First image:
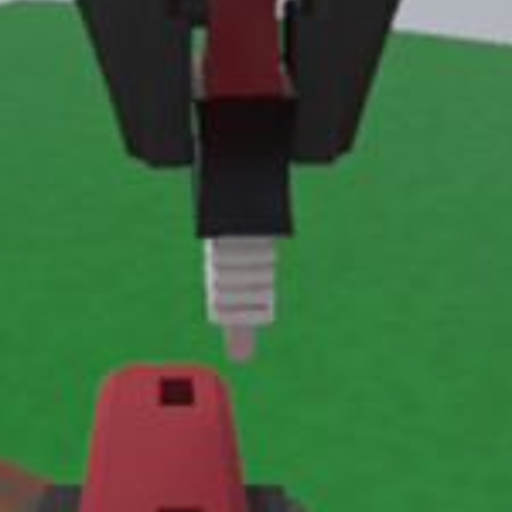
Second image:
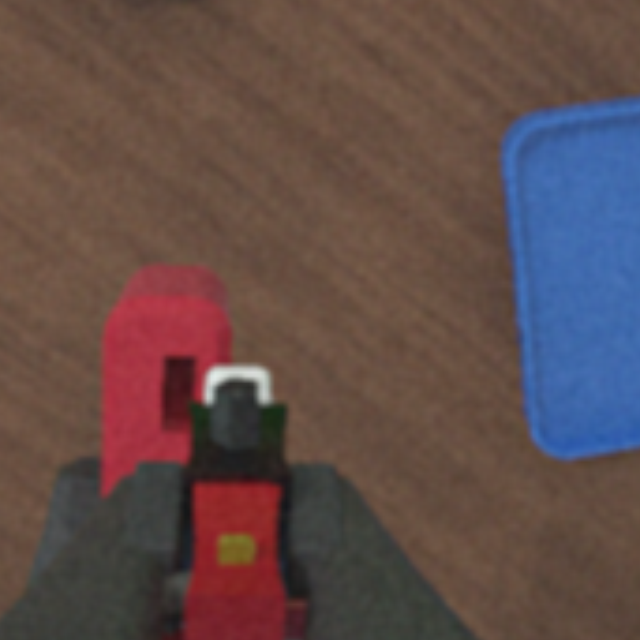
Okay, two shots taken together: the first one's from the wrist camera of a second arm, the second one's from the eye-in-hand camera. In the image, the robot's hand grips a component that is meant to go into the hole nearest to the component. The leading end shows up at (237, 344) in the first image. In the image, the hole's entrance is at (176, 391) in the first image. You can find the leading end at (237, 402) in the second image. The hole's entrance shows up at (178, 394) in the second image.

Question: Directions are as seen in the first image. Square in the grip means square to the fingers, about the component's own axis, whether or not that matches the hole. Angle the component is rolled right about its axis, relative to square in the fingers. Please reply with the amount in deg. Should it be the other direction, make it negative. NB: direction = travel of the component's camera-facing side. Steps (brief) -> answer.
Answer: Across its leading end, its midline runs from (227, 344) to (247, 343)
Square in the fingers, that would run from (227, 344) to (247, 343)
So it's rolled about 0°
Final answer: 0

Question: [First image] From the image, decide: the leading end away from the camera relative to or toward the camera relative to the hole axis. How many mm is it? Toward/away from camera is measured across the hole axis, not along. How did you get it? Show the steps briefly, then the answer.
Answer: The first image: leading end at (237, 344), hole at (176, 391)
The second image: leading end at (237, 402), hole at (178, 394)
Let g be the gap along the axis, d the offset away from the first image's camera, and s the offset to the right in the first image
s ≈ 8.1 mm
In the first image it looks 6.2 mm out along the axis: 0.94 g + 0.35 d - 0.01 s = 6.2
In the second image it looks 0.0 mm out along the axis: 0.22 g - 0.97 d - 0.06 s = 0.0
Solving: g = 6.3 mm, d = 0.9 mm
Final answer: Away, 0.9 mm

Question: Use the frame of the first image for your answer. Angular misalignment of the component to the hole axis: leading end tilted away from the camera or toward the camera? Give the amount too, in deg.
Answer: Away, 13°
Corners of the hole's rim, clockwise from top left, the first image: (158, 377), (192, 377), (195, 406), (158, 406)
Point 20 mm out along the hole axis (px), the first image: (176, 244)
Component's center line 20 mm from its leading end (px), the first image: (239, 204)
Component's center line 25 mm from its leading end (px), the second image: (236, 497)
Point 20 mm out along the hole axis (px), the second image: (174, 430)
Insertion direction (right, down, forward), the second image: [0.01, -0.09, 1.00]
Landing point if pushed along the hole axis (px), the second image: (236, 391)
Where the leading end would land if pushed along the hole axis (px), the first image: (236, 389)

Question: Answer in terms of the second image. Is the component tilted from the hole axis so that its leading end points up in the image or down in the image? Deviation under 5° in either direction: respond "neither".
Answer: Up

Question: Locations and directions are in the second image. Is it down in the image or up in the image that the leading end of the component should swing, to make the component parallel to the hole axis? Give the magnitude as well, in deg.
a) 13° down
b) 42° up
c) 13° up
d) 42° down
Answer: a
